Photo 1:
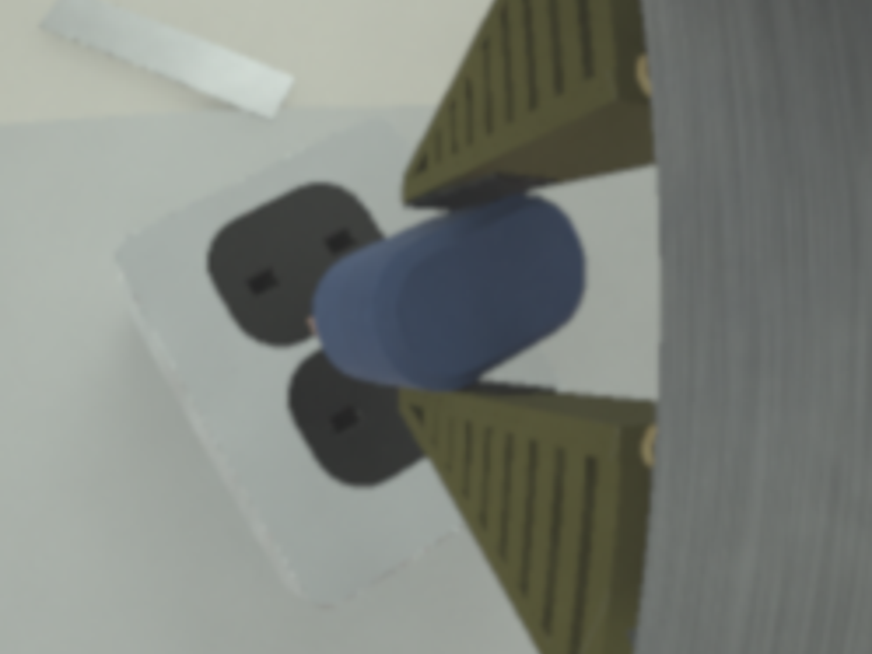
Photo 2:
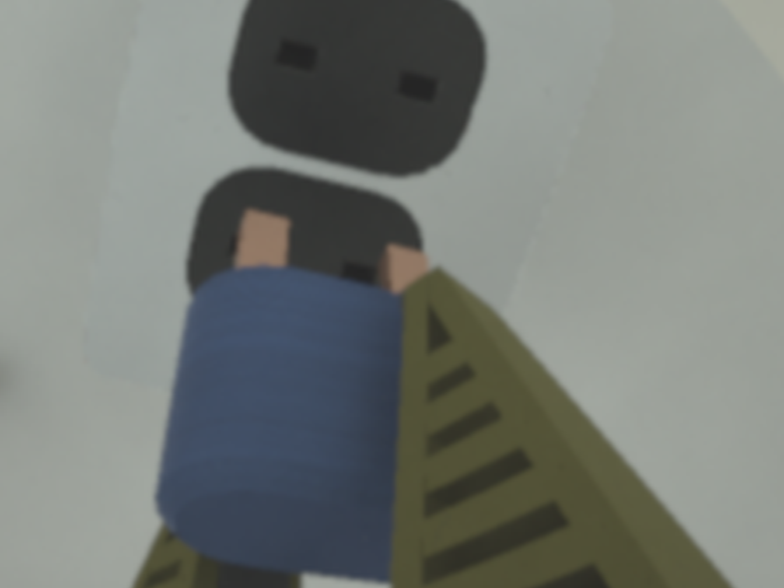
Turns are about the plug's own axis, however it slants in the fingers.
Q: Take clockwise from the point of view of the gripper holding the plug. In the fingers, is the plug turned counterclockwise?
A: Yes
